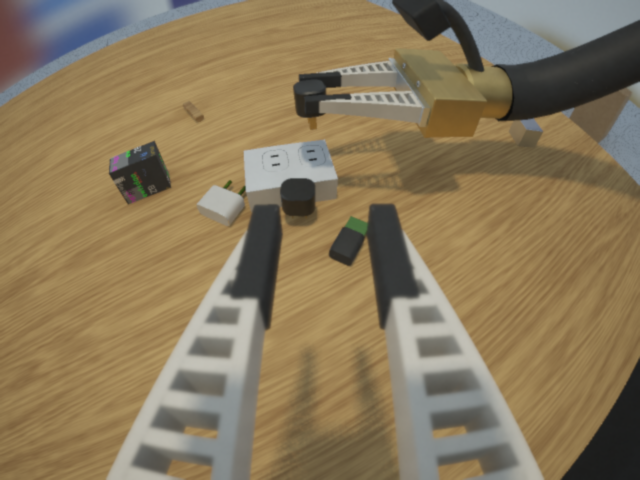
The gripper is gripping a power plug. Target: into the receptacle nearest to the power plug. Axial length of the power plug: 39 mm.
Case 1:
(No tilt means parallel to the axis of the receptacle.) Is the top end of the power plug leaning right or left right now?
Left
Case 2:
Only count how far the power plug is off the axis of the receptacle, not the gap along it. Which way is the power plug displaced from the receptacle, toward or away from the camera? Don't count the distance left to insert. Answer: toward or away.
toward
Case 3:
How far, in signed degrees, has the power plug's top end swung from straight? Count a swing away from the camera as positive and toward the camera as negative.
+8°
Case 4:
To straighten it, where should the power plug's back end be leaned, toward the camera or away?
It should be leaned toward the camera.
